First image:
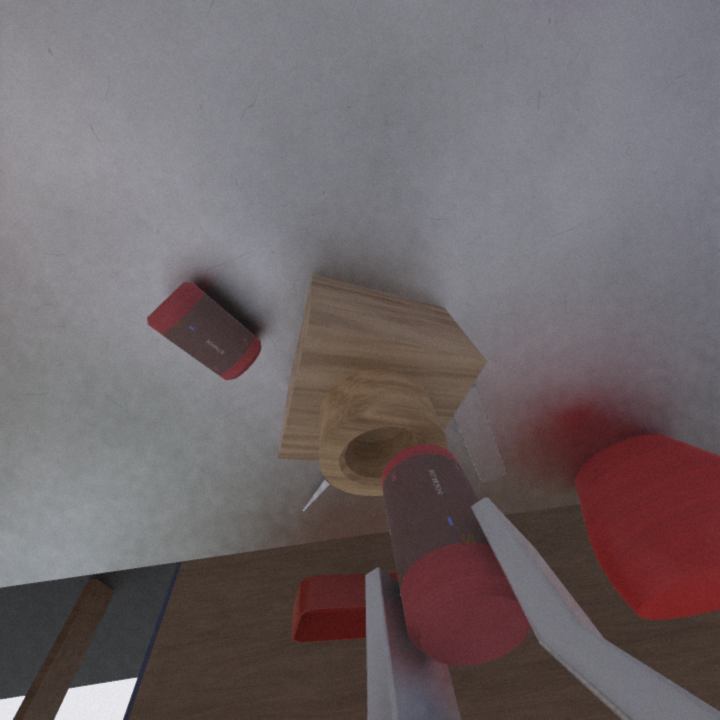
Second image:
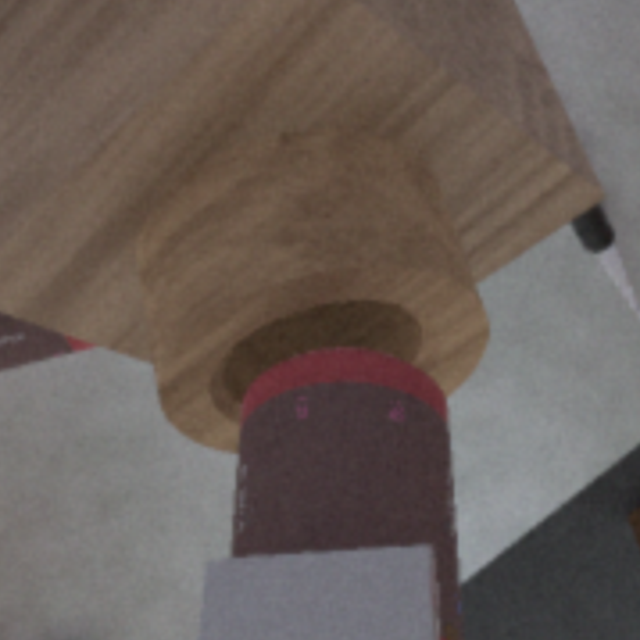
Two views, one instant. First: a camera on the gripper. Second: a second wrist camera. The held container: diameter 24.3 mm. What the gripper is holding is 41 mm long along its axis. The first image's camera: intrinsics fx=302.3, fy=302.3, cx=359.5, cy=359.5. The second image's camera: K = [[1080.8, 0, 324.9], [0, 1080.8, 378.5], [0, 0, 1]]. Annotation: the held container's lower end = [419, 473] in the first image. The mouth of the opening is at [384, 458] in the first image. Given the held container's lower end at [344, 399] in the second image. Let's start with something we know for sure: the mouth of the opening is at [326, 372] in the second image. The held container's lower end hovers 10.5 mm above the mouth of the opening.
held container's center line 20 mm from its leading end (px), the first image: [439, 529]
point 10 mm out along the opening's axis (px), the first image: [389, 484]
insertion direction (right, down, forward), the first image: [-0.11, -0.56, 0.82]
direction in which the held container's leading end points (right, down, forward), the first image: [-0.06, -0.35, 0.94]
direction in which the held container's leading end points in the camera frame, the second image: [0.01, -0.80, 0.59]
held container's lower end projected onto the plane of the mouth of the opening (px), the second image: [325, 328]
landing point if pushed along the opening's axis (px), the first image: [411, 446]
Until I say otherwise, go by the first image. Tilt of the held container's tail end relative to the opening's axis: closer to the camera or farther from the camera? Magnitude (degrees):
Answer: 14 degrees closer
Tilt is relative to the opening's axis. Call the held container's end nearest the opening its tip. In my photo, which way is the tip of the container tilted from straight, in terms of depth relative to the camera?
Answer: Away from the camera
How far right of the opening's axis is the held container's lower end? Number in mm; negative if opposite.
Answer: 10
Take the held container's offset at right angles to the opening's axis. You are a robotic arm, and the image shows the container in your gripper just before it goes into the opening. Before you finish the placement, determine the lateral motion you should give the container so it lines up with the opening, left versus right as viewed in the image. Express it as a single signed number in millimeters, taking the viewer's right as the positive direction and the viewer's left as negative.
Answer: -10 mm
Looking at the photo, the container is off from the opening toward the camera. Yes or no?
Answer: Yes
